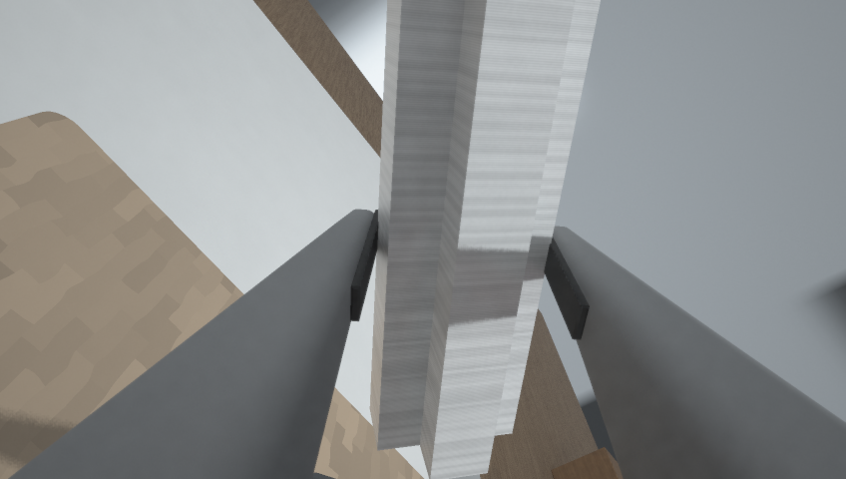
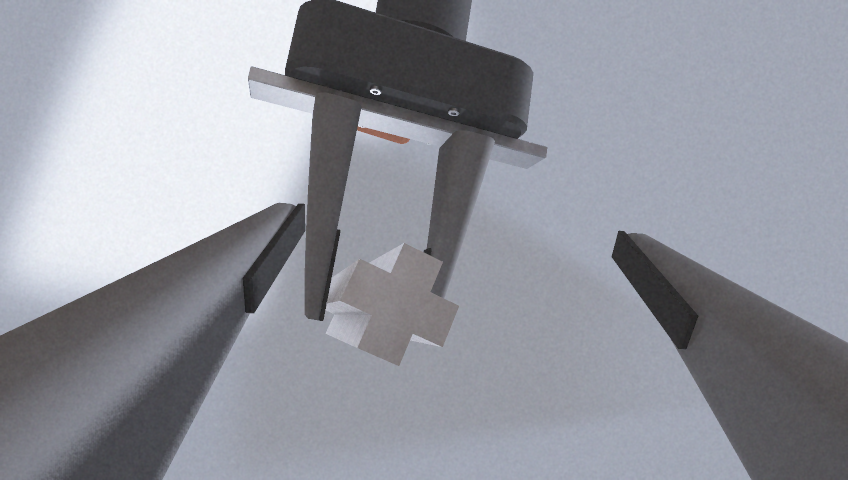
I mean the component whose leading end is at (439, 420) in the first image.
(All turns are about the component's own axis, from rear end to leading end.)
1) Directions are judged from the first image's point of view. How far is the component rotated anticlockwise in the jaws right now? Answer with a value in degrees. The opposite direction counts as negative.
+15

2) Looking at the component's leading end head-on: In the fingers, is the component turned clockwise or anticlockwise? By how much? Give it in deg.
15° clockwise

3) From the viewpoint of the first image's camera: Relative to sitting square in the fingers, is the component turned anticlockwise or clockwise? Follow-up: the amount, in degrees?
15° anticlockwise

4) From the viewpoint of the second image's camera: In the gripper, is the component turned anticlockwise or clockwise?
Clockwise
